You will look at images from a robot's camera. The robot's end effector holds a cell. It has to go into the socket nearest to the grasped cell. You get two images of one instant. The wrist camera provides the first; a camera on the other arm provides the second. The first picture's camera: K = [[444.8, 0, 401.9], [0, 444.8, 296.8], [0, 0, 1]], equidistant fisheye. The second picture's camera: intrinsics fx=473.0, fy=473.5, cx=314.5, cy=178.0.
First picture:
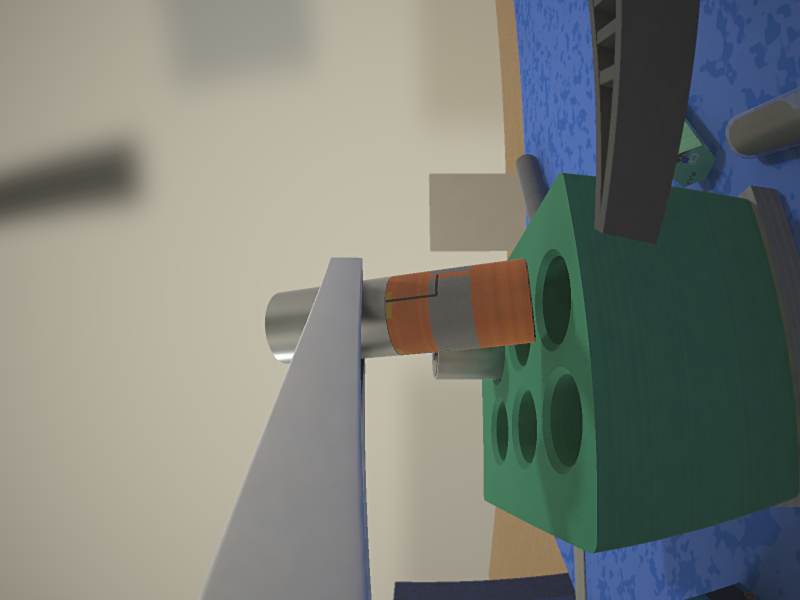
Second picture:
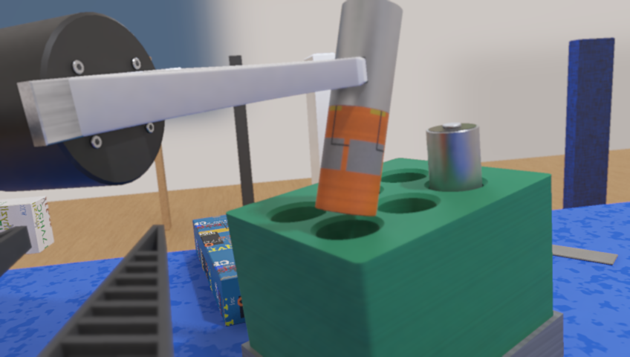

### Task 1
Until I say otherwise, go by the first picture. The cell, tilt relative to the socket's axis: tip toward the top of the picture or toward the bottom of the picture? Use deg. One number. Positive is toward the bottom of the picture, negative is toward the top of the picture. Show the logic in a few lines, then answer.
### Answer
Tip at (531, 300)
50 mm back along its center line: (345, 321)
If it were straight, that would be at (327, 296)
The difference has a component of 25.9 px toward the bottom of the picture
At about 3.89 px/mm, that's 25.9 / 3.89 = 6.7 mm
Its rear end leans asin(6.7 / 50) = 8° that way, so its tip points toward the top of the picture
Answer: -8

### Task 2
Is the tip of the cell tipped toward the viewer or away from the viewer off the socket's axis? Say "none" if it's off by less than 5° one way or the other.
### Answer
Toward
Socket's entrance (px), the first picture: (551, 300)
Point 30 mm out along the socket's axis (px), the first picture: (432, 298)
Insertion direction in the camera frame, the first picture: [1.00, 0.02, 0.03]
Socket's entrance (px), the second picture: (347, 226)
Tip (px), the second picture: (345, 211)
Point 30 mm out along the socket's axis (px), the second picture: (336, 140)
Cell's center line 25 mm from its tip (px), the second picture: (355, 139)
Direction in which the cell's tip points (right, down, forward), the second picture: [-0.13, 0.99, 0.01]
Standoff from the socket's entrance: 5.2 mm
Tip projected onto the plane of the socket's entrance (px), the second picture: (347, 225)
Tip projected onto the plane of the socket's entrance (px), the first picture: (551, 300)
